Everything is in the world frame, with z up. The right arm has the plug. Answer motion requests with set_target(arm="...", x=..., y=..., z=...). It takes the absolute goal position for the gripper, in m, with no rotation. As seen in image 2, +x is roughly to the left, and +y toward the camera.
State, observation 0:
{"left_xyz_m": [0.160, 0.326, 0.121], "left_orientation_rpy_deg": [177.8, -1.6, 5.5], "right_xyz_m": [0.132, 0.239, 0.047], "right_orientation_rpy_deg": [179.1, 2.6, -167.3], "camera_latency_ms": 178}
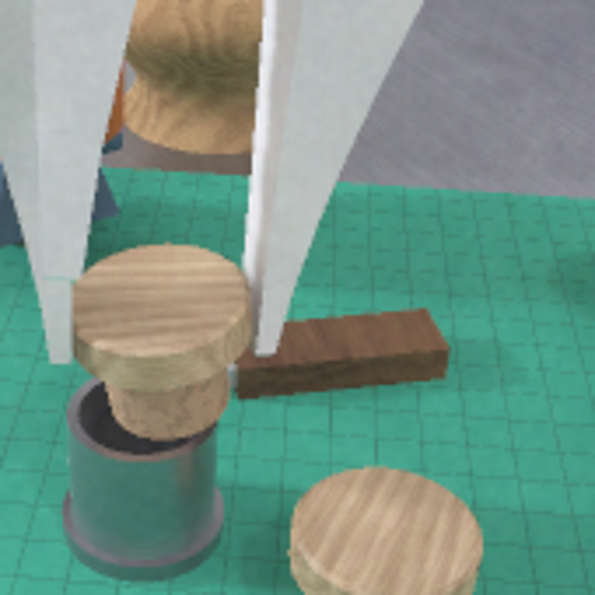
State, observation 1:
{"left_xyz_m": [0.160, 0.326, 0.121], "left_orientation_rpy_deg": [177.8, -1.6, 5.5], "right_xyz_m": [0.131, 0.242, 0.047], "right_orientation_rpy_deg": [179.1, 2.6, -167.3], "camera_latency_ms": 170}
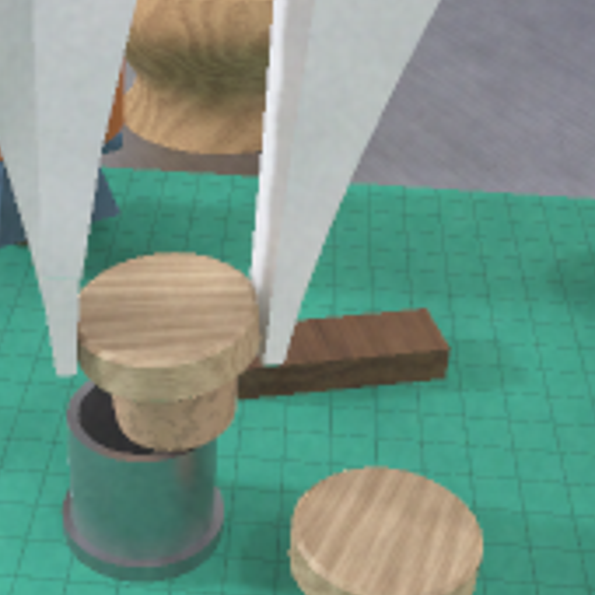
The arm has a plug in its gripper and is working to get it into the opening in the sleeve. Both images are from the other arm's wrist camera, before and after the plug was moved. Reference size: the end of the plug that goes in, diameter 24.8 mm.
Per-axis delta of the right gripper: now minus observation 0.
[-0.001, 0.003, 0.000]

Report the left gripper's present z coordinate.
0.121 m

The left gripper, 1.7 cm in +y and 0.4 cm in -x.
set_target(arm="left", x=0.156, y=0.343, z=0.121)

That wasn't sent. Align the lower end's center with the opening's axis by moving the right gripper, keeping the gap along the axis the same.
set_target(arm="right", x=0.138, y=0.241, z=0.047)
